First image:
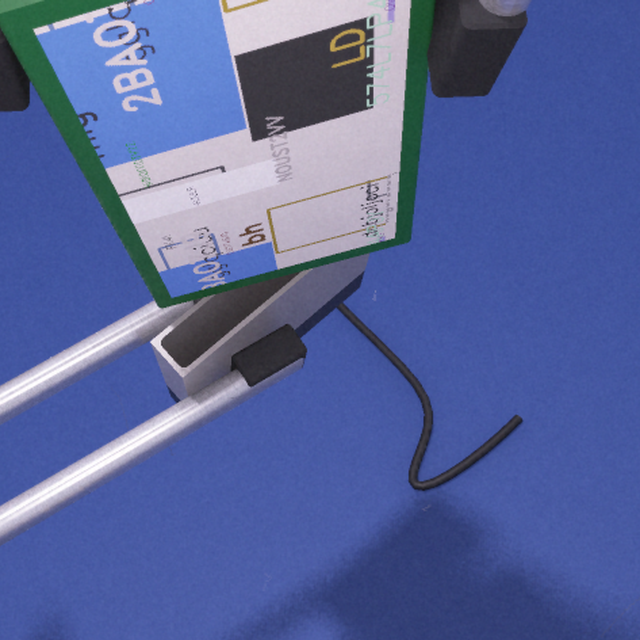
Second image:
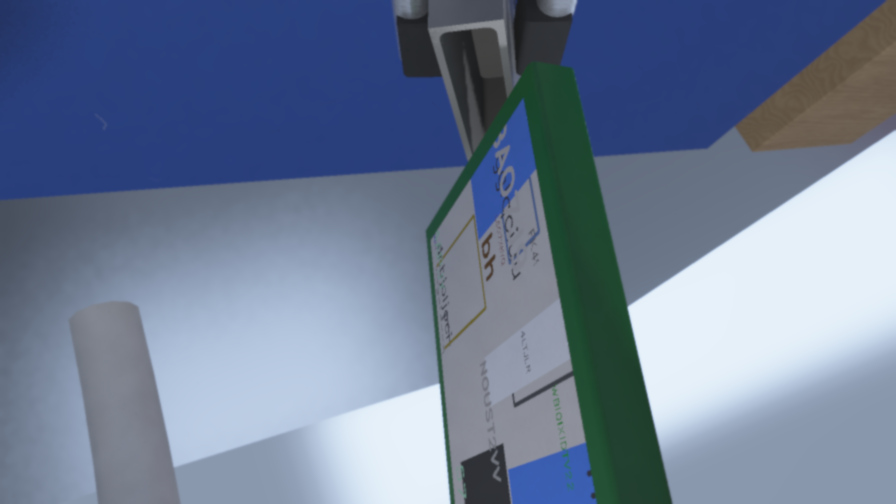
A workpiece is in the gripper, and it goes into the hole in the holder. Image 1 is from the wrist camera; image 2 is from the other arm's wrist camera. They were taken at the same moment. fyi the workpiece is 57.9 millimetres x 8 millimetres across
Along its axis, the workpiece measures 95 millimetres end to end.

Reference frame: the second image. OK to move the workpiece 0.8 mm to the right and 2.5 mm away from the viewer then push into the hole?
No. That move goes the wrong way. Tilt the workpiece's tail end 6° to the left and 4° away from the viewer, pivoting on its tip. Turn it 28° anticlockwise, as seen from its tail end. Shift the workpiece 0.8 mm to the right and 2.5 mm toward the viewer. Then push it straight in.
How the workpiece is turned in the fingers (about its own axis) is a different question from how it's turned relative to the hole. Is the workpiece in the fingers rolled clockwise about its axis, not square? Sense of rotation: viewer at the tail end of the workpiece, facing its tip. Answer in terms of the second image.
no
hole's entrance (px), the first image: x=268, y=274
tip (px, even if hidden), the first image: x=279, y=262
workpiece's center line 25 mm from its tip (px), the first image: x=268, y=206
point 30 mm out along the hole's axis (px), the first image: x=269, y=214
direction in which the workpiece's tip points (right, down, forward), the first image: [0.18, 0.36, 0.92]
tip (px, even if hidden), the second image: x=485, y=161
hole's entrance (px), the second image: x=488, y=131
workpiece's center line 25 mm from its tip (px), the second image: x=502, y=279
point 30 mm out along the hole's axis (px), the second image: x=492, y=278
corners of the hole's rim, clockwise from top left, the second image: x=437, y=33, x=496, y=26, x=522, y=195, x=484, y=198
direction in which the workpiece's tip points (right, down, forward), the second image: [-0.09, -0.90, 0.42]
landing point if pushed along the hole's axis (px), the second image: x=484, y=138
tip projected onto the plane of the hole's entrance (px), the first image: x=279, y=271
